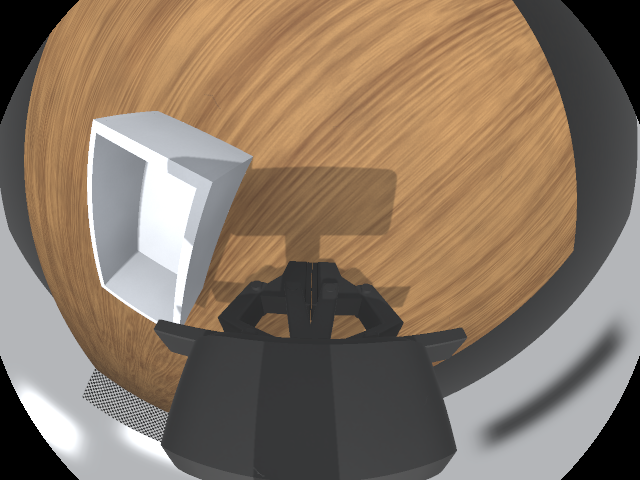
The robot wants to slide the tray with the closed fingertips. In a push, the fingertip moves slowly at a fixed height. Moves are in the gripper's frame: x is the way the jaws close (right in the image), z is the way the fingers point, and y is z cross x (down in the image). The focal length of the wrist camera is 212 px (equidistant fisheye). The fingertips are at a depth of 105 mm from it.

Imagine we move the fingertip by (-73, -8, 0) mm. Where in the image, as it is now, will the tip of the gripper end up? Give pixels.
(180, 251)

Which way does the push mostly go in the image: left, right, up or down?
left

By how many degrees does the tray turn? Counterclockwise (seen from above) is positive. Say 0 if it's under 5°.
-41

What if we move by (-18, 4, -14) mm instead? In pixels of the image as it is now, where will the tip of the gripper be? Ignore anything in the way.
(273, 294)

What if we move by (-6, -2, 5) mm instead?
(301, 261)

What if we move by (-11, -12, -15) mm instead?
(285, 270)
